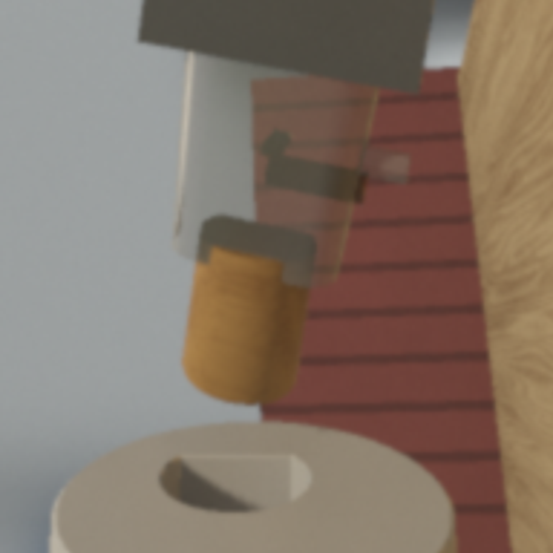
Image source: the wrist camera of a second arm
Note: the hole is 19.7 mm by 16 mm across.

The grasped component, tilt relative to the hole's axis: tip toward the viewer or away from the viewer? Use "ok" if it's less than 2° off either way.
Away

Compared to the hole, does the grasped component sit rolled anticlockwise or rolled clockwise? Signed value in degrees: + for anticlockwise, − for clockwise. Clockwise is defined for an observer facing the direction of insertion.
-12

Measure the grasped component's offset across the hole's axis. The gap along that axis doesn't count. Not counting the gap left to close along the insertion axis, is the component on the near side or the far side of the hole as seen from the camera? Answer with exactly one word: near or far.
far

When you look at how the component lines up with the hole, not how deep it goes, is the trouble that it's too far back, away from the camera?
Yes

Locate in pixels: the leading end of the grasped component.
(238, 372)

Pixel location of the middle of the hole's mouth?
(234, 475)

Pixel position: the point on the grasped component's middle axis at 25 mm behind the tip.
(262, 211)

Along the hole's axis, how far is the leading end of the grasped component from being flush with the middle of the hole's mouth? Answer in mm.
8.8 mm

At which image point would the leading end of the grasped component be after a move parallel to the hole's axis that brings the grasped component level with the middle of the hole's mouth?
(238, 434)

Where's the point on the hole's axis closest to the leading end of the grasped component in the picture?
(235, 406)

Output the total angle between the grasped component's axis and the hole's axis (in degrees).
14
